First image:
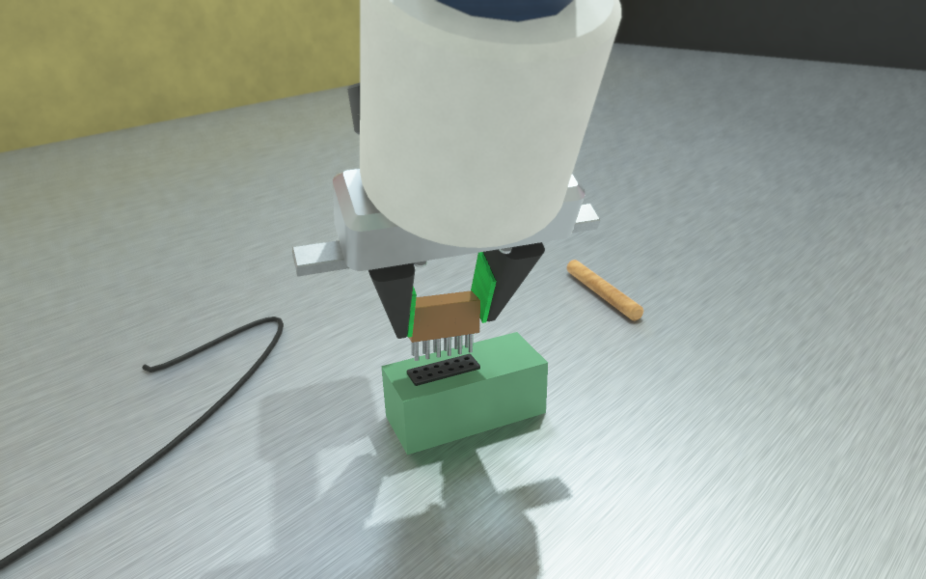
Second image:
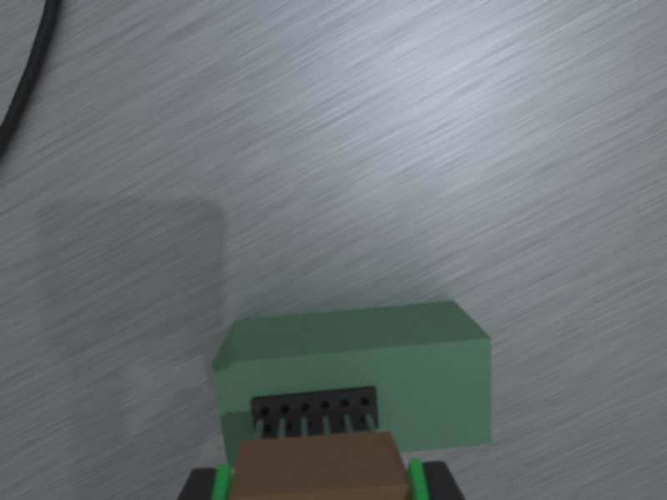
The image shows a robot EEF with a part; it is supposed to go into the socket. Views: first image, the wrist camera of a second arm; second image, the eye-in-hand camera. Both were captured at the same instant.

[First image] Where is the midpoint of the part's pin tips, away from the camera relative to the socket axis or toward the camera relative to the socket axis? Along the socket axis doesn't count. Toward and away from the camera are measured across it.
away
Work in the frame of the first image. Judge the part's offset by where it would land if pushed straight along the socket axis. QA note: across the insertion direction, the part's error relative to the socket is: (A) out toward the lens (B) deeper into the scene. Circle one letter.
B
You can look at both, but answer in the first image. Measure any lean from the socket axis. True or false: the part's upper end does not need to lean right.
true
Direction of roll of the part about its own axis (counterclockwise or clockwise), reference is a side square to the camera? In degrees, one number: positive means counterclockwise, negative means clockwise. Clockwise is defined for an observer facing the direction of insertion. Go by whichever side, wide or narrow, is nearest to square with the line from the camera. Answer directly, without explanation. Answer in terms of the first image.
18
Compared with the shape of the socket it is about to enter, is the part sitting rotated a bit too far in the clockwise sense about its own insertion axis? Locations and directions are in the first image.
Yes
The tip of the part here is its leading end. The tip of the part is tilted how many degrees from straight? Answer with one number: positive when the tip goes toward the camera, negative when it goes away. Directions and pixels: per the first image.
+5°
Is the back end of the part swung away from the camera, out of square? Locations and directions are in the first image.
Yes
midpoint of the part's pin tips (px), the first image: [442, 353]
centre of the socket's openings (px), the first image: [443, 367]
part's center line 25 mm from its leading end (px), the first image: [442, 302]
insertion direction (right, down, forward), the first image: [0.02, 0.89, 0.46]
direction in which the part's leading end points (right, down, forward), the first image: [-0.01, 0.92, 0.38]
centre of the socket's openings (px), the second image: [315, 415]
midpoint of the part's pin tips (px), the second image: [314, 430]
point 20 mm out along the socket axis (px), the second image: [314, 475]
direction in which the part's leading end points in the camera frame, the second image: [-0.10, -0.14, 0.99]
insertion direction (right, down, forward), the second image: [-0.04, -0.21, 0.98]
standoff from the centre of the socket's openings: 7.1 mm
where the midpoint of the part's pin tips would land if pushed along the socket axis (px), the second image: [315, 412]
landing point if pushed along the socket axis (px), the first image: [442, 366]
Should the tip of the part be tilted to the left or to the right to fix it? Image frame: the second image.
The tip should be tilted to the right.
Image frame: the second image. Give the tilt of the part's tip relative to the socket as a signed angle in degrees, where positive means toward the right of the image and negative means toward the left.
-3°
